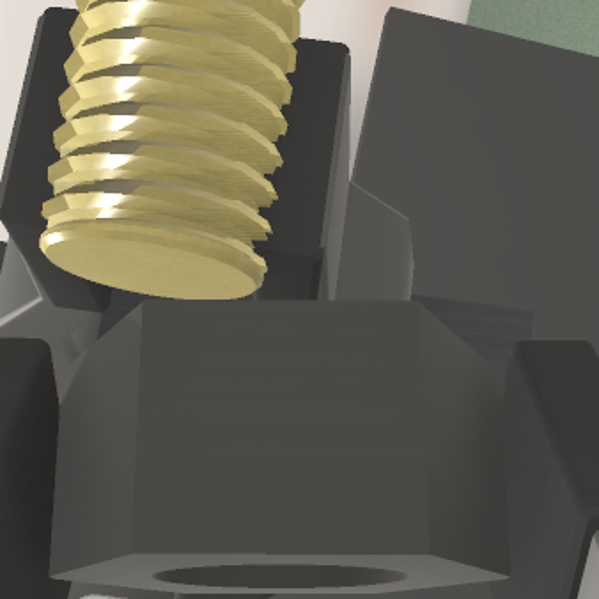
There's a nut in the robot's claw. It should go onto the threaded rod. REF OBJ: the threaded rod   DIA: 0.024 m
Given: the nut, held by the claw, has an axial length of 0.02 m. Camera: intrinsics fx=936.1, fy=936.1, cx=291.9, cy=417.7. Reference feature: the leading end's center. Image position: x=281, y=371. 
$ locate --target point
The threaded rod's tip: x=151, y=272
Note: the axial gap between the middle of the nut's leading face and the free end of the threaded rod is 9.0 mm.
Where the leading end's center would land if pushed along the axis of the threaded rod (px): x=292, y=284
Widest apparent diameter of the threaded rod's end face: 213 px
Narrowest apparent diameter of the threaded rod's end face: 50 px
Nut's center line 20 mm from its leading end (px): x=280, y=573
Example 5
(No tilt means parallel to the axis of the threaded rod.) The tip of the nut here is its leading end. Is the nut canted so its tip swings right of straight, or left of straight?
Left
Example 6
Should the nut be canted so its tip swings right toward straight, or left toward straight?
Right
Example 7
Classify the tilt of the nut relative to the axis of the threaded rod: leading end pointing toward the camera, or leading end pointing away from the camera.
Away
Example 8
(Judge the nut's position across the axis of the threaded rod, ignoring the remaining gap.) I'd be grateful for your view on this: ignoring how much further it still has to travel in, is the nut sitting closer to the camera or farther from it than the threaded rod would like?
closer
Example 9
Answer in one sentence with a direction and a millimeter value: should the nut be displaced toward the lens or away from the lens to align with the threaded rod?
It should be displaced 4 mm away from the lens.
